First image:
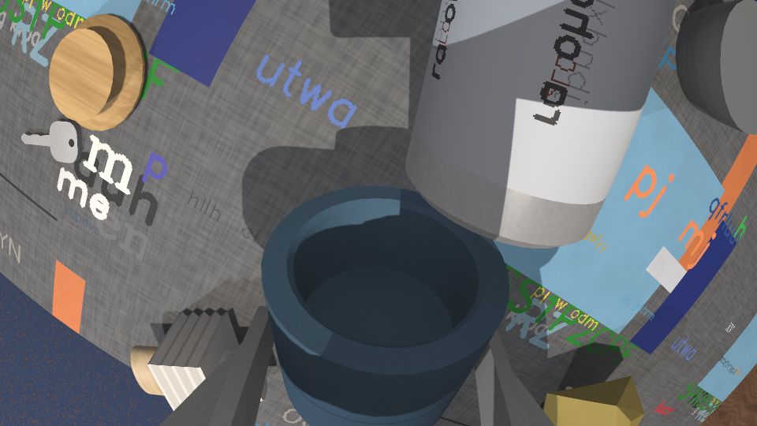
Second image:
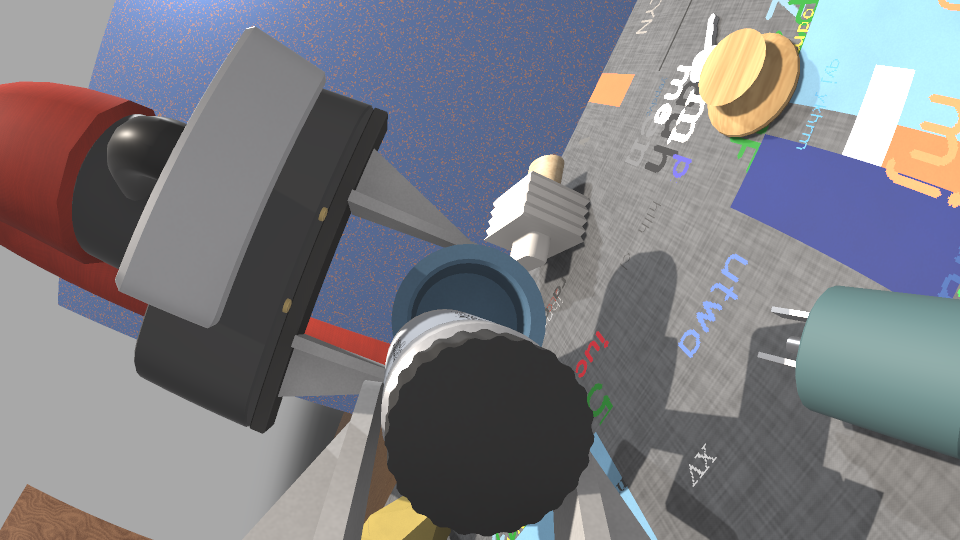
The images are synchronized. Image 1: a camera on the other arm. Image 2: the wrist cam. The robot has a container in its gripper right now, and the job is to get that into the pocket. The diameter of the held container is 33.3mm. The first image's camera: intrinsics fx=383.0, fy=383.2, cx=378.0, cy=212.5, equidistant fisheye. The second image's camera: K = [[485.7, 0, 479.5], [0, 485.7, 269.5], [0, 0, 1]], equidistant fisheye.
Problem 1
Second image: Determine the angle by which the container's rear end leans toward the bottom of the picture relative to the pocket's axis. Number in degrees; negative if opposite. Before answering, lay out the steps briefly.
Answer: Leading end at (444, 366)
50 mm back along its center line: (471, 409)
If it were straight, that would be at (442, 377)
The difference has a component of 32.3 px toward the bottom of the picture
At about 5.35 px/mm, that's 32.3 / 5.35 = 6.0 mm
Its rear end leans asin(6.0 / 50) = 7° that way, so its leading end points toward the top of the picture
Final answer: 7

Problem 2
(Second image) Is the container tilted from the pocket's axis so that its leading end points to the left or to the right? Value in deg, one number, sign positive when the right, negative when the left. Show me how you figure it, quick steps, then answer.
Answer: Leading end at (444, 366)
50 mm back along its center line: (471, 409)
If it were straight, that would be at (442, 377)
The difference has a component of 29.8 px to the right
At about 5.43 px/mm, that's 29.8 / 5.43 = 5.5 mm
Its rear end leans asin(5.5 / 50) = 6° that way, so its leading end points to the left
Final answer: -6

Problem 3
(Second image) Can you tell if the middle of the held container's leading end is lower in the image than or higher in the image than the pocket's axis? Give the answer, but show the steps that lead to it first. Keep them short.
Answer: Leading end at (444, 366), pocket at (469, 320)
Gap along the axis ≈ 20.7 mm
Pushed straight in, it lands at (444, 364)
Its miss has a component of 44.2 px toward the bottom of the picture
Scale that way ≈ 3.03 px/mm
Offset = 44.2 / 3.03 = 14.6 mm
Final answer: Lower
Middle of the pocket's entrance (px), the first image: (388, 260)
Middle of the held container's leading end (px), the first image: (497, 196)
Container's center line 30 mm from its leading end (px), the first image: (552, 22)
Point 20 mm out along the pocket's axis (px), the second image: (472, 316)
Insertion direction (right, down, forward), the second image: [-0.07, 0.16, 0.99]
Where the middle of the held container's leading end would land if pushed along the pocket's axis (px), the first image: (468, 277)

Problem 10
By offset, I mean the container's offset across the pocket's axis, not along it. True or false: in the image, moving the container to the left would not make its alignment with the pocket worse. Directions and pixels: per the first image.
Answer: True

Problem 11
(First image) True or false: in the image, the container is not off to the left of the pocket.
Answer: True

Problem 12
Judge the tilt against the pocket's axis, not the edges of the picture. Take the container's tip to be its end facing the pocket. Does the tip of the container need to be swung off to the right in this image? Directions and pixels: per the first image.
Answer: Yes.

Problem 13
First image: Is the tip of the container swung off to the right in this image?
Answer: No.
